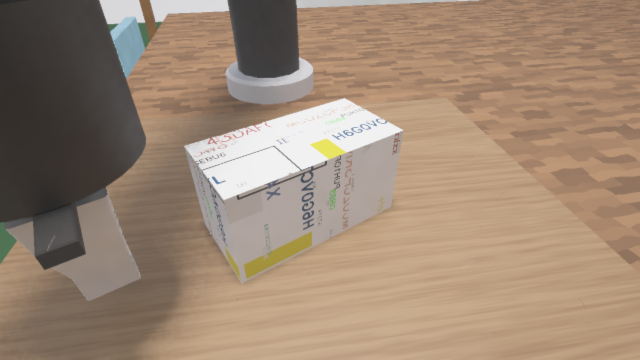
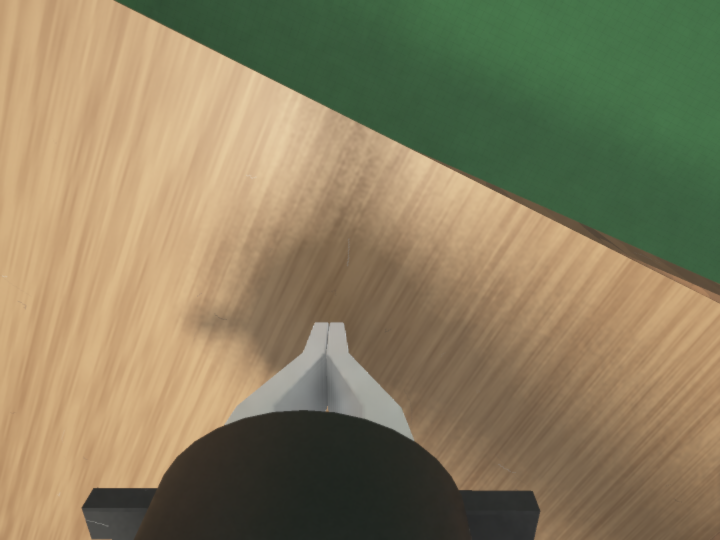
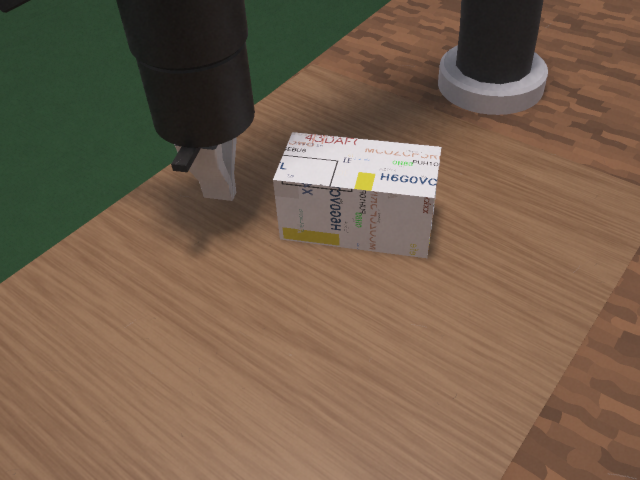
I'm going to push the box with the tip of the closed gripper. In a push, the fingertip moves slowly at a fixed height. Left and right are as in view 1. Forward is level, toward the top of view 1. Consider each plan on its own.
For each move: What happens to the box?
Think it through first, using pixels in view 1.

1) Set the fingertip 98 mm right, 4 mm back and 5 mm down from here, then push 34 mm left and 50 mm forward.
Center of mass: (299, 179)
Path: (331, 295) to (267, 219)
Looking along the push, its line passes 21 mm left of the center of mass.
Pushing on the left turns it clockwise.
Answer: It slides, and turns clockwise by about 35° (seen from above).

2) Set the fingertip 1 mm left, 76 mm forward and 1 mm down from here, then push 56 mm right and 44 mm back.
Center of mass: (299, 179)
Path: (170, 181) to (248, 231)
Looking along the push, its line passes 35 mm right of the center of mass.
Pushing on the right turns it counterclockwise.
Answer: It slides, and turns counterclockwise by about 40° (seen from above).

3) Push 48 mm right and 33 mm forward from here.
Center of mass: (299, 179)
Path: (113, 282) to (233, 229)
The line of the push goes through the center of mass.
That leaves almost no lever to turn it.
Answer: It slides along with almost no turn.

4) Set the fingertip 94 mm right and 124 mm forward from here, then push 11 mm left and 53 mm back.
Center of mass: (299, 179)
Path: (321, 141) to (303, 185)
Looking along the push, its line passes 2 mm right of the center of mass.
The fingertip meets that side 47° from head-on, so it slides along it, and the force ends up left of the center of mass.
That turns it clockwise.
Answer: It slides, and turns clockwise by about 20° (seen from above).

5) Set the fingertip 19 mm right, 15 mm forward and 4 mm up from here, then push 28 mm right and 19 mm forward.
Center of mass: (299, 179)
Path: (165, 250) to (231, 222)
Looking along the push, its line passes 1 mm left of the center of mass.
That leaves almost no lever to turn it.
Answer: It slides along with almost no turn.
